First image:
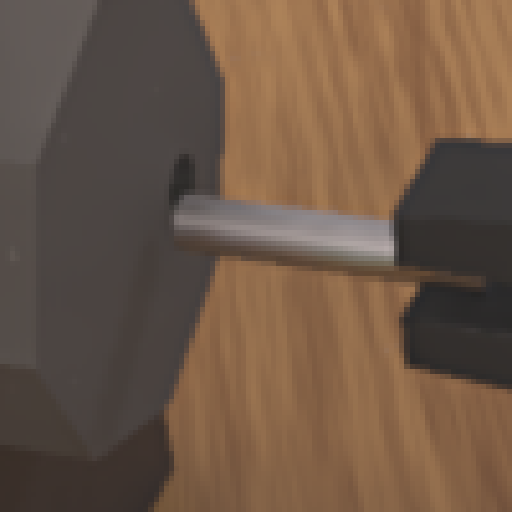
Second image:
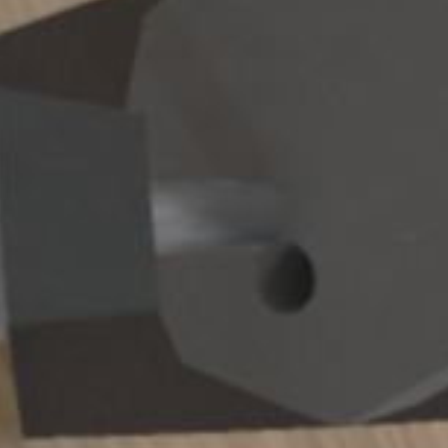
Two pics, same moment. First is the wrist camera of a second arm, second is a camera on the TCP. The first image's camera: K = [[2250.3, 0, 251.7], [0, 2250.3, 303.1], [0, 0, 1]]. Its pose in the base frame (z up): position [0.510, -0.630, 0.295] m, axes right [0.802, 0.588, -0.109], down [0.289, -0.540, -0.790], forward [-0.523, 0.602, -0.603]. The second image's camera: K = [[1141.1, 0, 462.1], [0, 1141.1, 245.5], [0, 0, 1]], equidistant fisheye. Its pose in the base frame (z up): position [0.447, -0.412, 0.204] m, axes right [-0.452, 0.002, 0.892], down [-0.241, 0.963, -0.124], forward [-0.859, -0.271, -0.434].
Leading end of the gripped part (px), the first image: (184, 222)
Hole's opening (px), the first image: (182, 185)
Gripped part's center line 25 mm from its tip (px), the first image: (365, 247)
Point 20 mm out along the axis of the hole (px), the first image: (322, 202)
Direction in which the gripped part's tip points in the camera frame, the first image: [-0.93, -0.14, 0.33]
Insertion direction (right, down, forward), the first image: [-0.93, -0.13, 0.34]
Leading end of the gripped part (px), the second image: (259, 215)
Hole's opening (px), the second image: (284, 277)
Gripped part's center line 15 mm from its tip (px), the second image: (175, 217)
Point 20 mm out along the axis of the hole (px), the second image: (177, 289)
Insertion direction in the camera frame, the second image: [0.43, -0.04, 0.90]
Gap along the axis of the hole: 0.33 cm
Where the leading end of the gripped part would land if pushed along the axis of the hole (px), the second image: (275, 215)
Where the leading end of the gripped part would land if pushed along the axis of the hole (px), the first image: (161, 219)

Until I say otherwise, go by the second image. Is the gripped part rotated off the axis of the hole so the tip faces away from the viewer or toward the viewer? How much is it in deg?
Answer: Toward, 1°

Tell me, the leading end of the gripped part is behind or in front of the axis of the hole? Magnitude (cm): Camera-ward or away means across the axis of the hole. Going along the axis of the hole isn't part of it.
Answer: Behind, 0.08 cm

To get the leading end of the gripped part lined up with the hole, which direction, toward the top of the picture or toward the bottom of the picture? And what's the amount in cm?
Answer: Down, 0.75 cm

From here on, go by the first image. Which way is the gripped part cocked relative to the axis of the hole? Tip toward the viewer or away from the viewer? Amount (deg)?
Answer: Toward, 1°
